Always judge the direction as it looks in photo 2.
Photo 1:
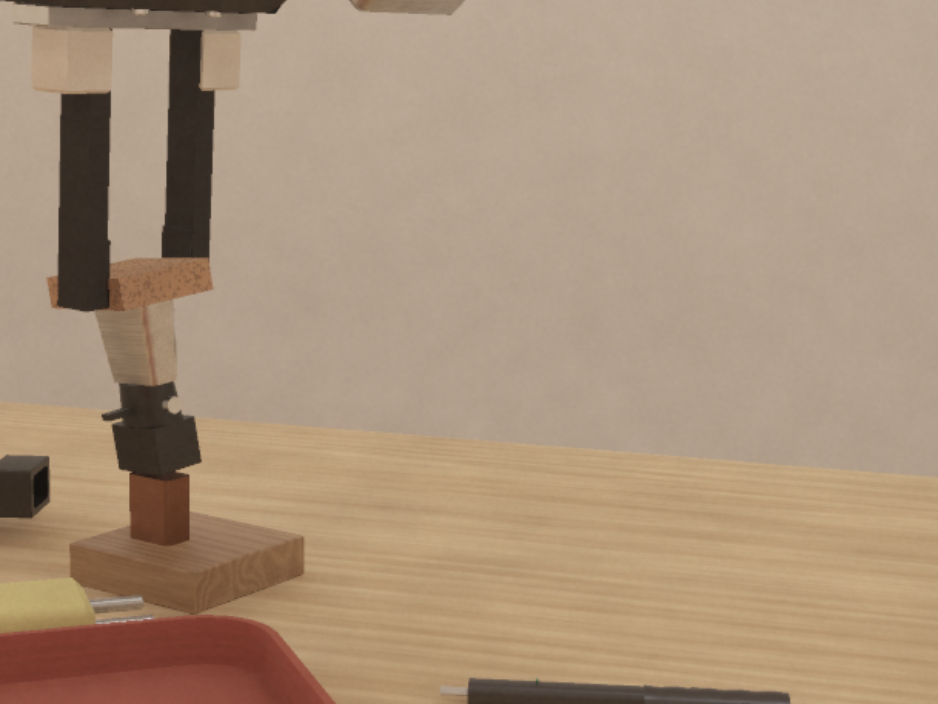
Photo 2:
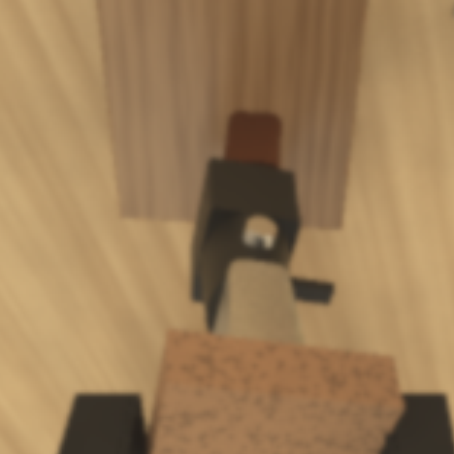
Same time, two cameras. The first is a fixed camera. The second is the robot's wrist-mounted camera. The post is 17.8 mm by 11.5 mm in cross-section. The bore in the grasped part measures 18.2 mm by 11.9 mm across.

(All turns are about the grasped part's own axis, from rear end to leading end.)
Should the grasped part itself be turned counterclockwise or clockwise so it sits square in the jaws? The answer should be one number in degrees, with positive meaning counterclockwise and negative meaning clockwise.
15
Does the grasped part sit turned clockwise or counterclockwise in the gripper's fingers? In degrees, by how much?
15° clockwise
